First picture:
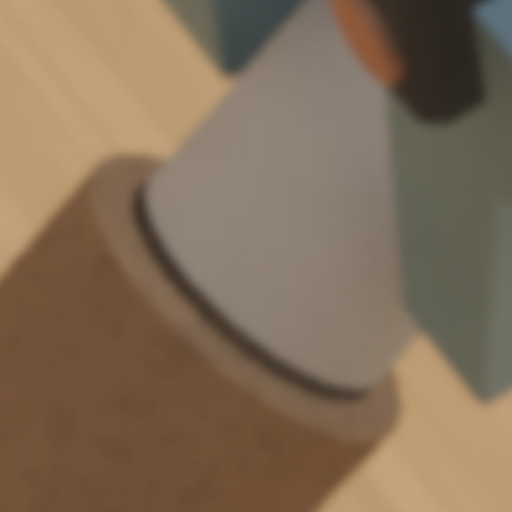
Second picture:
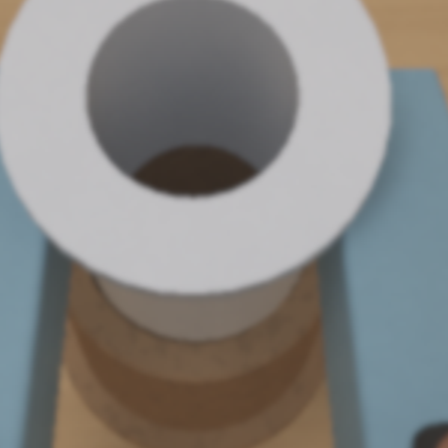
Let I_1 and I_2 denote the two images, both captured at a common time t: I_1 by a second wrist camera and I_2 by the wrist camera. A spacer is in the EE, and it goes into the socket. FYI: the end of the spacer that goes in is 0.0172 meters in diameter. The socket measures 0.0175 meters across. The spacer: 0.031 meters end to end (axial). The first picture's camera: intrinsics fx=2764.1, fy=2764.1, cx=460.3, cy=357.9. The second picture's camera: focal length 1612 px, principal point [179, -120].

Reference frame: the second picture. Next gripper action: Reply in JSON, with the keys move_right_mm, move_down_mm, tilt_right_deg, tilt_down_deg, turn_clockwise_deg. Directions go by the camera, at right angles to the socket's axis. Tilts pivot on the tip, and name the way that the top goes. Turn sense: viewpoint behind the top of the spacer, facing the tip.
{"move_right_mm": -0.1, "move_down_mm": 0.0, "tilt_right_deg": 0, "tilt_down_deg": 0, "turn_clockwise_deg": 0}
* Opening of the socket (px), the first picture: [254, 289]
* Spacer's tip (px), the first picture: [267, 277]
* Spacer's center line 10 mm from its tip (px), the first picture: [380, 152]
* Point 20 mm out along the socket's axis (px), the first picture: [484, 36]
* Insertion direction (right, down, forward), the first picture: [-0.65, 0.68, 0.32]
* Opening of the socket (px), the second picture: [195, 228]
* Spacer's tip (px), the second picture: [196, 224]
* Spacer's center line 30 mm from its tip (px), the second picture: [192, 100]
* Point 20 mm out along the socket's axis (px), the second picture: [194, 153]
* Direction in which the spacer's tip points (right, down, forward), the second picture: [0.02, 0.44, 0.90]
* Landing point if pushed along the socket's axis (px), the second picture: [196, 228]
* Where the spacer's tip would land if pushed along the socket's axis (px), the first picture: [255, 291]
